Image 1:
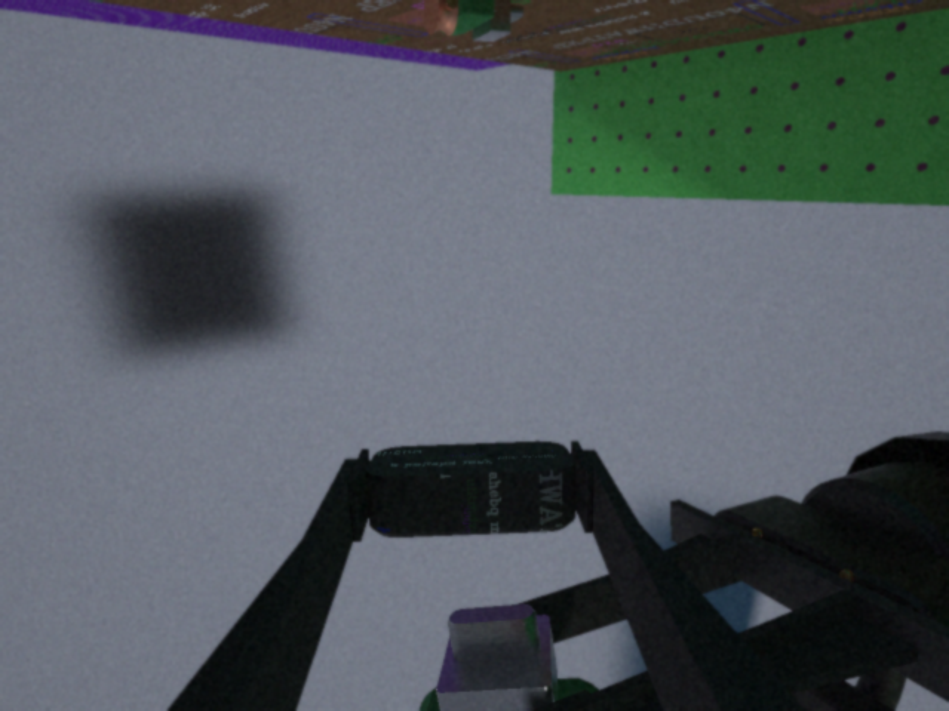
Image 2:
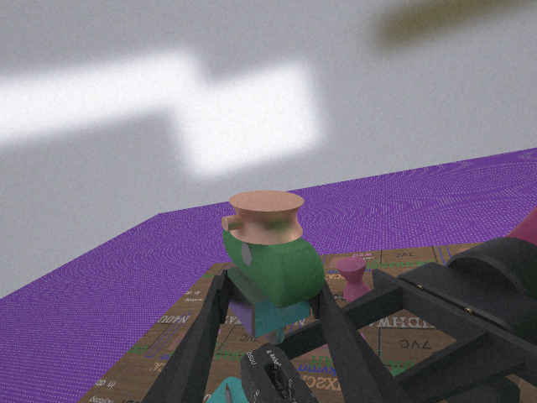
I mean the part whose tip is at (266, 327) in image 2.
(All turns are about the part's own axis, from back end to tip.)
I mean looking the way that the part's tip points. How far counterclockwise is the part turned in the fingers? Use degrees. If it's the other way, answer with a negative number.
28
